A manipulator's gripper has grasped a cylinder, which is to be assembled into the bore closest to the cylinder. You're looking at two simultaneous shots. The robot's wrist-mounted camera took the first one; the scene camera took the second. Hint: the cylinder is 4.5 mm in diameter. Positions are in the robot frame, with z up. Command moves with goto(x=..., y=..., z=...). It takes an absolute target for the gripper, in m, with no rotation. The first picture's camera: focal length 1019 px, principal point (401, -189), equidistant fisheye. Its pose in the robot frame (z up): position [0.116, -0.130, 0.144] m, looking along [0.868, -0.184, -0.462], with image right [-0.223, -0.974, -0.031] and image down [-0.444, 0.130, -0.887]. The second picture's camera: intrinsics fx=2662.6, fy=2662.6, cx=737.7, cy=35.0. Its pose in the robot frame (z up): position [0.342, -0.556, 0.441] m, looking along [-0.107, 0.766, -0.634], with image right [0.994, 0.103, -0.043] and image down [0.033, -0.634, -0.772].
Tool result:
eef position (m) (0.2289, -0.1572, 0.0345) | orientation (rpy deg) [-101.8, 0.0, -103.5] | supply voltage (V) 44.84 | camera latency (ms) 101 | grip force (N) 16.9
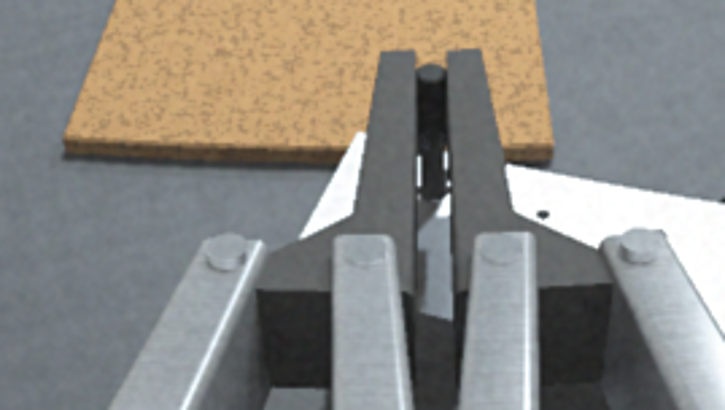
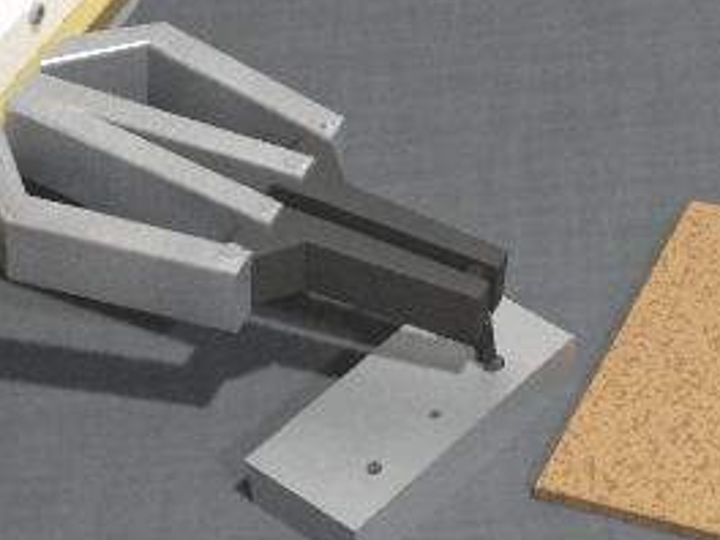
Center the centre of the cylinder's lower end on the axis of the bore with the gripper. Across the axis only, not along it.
goto(x=0.2303, y=-0.1575, z=0.0345)
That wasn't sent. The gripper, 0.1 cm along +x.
goto(x=0.2299, y=-0.1572, z=0.0345)
